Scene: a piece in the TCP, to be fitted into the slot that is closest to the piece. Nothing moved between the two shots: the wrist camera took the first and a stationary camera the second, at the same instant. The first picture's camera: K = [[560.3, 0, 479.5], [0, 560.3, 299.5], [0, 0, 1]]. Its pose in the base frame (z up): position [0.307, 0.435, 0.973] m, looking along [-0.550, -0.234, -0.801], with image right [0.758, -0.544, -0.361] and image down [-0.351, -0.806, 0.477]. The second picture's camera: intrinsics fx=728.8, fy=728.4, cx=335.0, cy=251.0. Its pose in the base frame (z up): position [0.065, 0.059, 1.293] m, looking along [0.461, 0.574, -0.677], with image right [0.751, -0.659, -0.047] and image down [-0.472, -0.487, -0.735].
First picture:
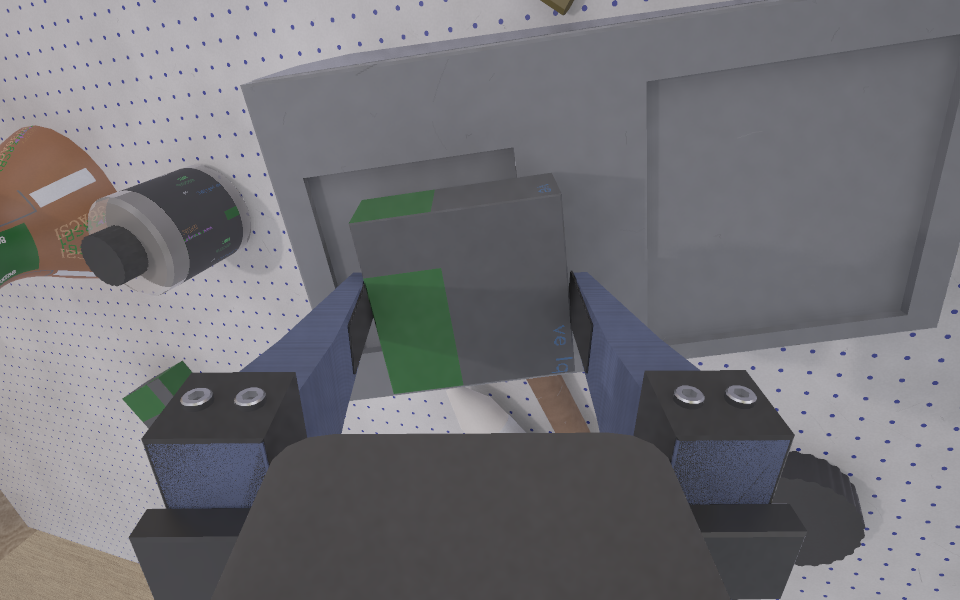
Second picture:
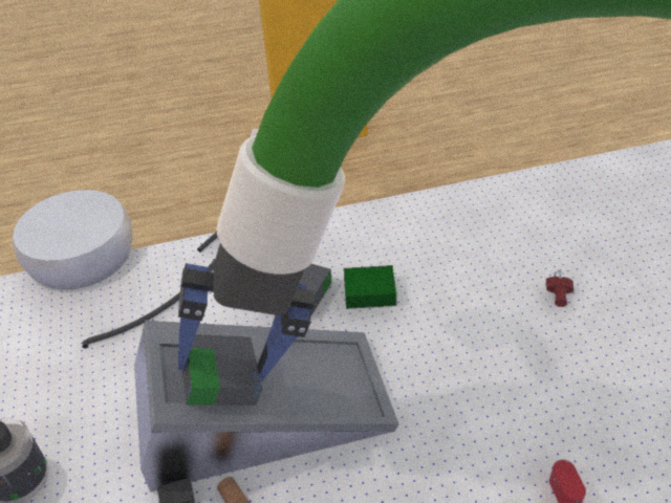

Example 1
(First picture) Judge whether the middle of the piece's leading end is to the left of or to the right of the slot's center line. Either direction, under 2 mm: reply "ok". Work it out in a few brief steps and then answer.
Leading end at (470, 272), slot at (426, 260)
Gap along the axis ≈ 1.0 mm
Pushed straight in, it lands at (470, 270)
Its miss has a component of 43.9 px to the right
Scale that way ≈ 3.27 px/mm
Offset = 43.9 / 3.27 = 13.4 mm
=> Right
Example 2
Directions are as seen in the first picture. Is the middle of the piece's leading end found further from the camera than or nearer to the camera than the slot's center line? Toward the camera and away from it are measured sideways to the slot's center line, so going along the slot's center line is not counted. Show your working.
The first picture: leading end at (470, 272), slot at (426, 260)
The second picture: leading end at (217, 377), slot at (200, 373)
Let g be the gap along the axis, d the offset away from the first picture's camera, and s the offset to the right in the first picture
s ≈ 13.4 mm
In the first picture it looks 1.2 mm out along the axis: 0.4 g + 0.91 d - 0.09 s = 1.2
In the second picture it looks 0.2 mm out along the axis: 0.68 g - 0.73 d + 0.08 s = 0.2
Solving: g = 1.1 mm, d = 2.2 mm
=> Further
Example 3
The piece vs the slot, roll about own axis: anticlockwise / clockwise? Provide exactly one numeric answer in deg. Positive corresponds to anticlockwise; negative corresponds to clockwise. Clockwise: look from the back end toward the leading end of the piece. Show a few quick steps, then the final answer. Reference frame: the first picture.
Across its leading end, its midline runs from (382, 284) to (558, 260)
Matched to the slot, that would run from (382, 284) to (558, 260)
So it's rolled about 0°
=> 0
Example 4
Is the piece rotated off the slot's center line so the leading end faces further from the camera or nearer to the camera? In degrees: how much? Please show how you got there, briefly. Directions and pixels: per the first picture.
Leading end at (470, 272)
20 mm back along its center line: (470, 302)
If it were straight, that would be at (470, 302)
The difference has a component of 0.2 px further from the camera
At about 3.23 px/mm, that's 0.2 / 3.23 = 0.1 mm
Its back end leans asin(0.1 / 20) = 0° that way
=> 0°
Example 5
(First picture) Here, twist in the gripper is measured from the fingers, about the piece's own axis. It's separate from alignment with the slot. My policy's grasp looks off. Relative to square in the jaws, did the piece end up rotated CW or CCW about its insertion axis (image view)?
CCW
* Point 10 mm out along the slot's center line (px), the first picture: (424, 274)
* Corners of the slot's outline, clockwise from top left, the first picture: (302, 178), (513, 147), (534, 331), (354, 354)
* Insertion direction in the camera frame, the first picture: [-0.02, -0.46, 0.89]
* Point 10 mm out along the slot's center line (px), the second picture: (203, 364)
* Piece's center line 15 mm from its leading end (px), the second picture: (221, 365)
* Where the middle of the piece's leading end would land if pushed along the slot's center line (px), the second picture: (216, 378)
